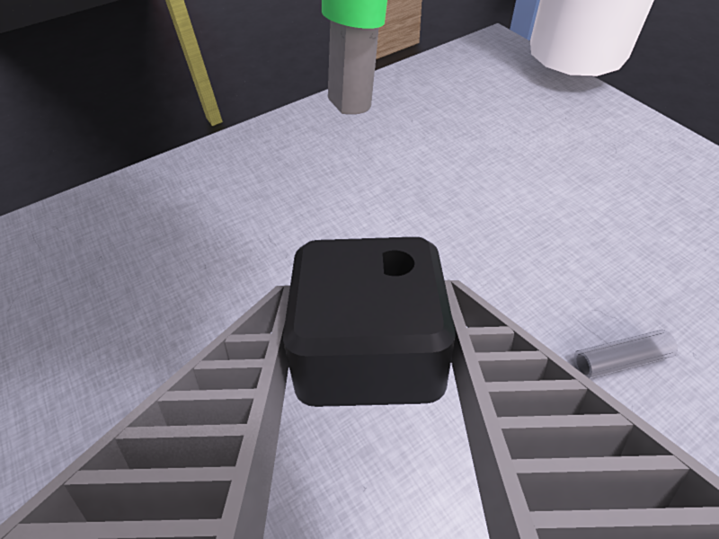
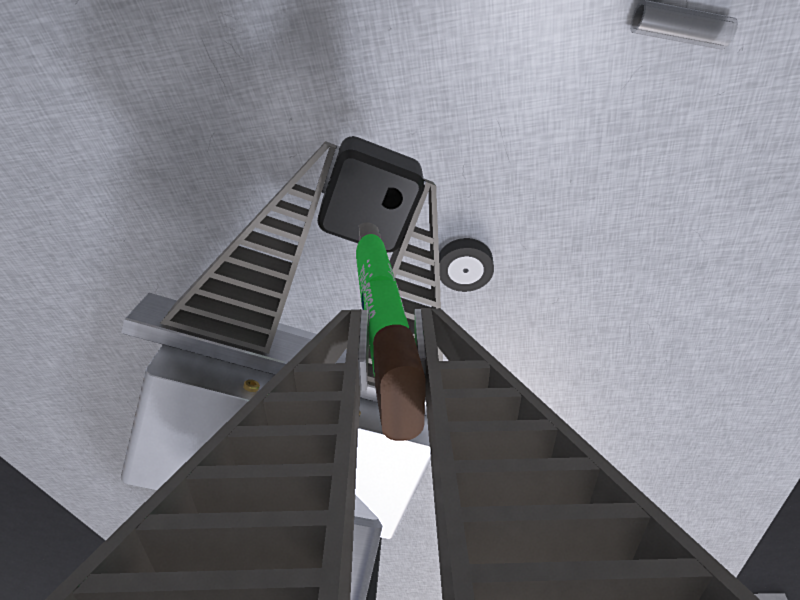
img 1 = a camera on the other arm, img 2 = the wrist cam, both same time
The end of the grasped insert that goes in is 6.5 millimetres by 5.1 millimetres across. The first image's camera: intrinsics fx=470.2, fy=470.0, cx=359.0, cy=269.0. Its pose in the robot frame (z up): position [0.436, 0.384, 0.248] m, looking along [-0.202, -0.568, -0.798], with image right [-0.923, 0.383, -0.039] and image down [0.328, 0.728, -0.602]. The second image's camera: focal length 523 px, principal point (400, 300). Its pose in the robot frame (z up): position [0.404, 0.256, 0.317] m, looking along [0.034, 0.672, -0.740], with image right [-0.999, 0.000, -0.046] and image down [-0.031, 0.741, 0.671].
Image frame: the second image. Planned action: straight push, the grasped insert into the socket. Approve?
No. Swing the grasped insert's back end 7° left, pivoting on its tip. Turn it 22° clockwise, as seen from its back end. Shift the grasped insert 6.6 mm right and 2.0 mm away from the camera. Then guide it straight in.
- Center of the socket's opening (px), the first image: (394, 262)
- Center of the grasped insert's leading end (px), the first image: (347, 105)
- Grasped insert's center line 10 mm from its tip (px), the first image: (352, 24)
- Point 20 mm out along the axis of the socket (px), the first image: (397, 161)
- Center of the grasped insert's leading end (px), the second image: (366, 233)
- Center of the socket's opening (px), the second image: (391, 198)
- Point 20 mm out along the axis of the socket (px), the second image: (392, 226)
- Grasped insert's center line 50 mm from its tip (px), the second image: (394, 363)
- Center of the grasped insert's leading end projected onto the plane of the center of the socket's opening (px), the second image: (368, 191)
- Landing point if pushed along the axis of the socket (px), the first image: (355, 265)
